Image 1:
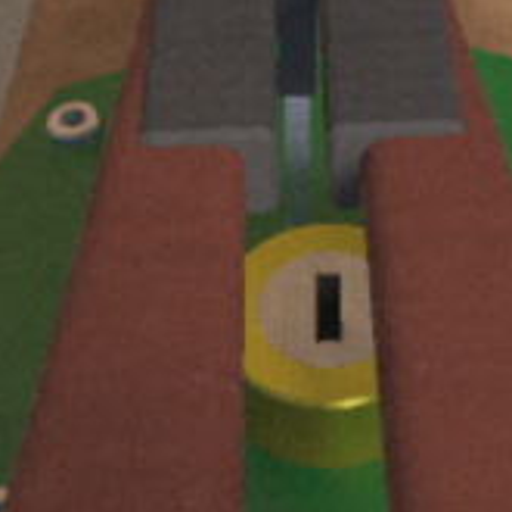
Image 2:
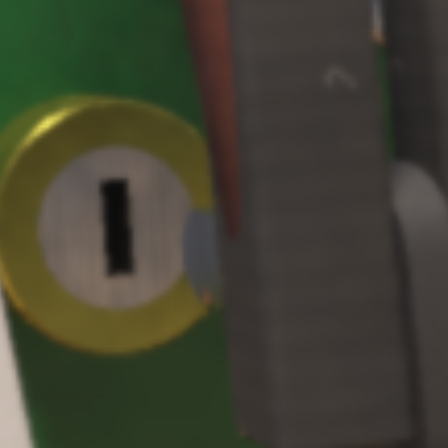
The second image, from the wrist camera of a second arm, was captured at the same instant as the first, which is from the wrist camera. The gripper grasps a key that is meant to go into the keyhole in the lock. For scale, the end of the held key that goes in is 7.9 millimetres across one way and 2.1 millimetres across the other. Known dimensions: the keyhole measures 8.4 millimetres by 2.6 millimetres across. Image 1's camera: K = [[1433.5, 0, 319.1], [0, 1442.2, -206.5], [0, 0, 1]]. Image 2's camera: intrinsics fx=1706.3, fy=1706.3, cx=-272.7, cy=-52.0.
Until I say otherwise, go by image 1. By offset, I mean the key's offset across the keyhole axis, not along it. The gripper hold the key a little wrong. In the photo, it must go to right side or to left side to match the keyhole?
Right side
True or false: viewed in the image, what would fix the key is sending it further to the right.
True
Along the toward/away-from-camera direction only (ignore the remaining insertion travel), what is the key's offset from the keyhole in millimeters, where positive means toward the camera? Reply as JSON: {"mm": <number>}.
{"mm": -1}
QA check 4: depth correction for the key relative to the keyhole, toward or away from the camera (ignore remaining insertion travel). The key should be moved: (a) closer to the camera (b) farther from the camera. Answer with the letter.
a
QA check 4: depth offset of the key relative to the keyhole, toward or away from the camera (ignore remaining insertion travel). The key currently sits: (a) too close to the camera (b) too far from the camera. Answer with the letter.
b
